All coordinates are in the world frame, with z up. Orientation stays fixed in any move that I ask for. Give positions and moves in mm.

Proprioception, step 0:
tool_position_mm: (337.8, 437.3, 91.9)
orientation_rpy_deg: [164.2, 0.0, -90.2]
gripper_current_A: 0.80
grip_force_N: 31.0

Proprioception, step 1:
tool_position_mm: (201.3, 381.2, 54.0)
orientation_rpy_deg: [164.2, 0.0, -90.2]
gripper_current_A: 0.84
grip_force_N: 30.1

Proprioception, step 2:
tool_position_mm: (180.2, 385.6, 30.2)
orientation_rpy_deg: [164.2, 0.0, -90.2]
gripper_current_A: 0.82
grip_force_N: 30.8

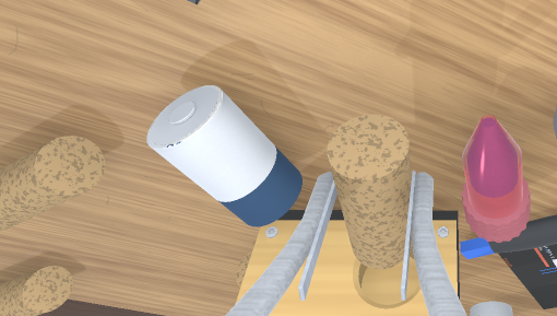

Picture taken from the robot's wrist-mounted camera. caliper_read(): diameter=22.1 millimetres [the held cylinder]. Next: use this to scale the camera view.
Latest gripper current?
0.82 A
